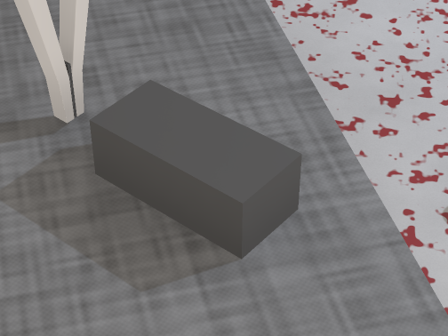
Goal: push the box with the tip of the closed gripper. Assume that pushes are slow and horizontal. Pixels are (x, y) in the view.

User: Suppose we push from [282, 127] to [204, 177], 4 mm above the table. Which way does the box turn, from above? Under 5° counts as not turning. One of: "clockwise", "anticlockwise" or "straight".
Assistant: straight
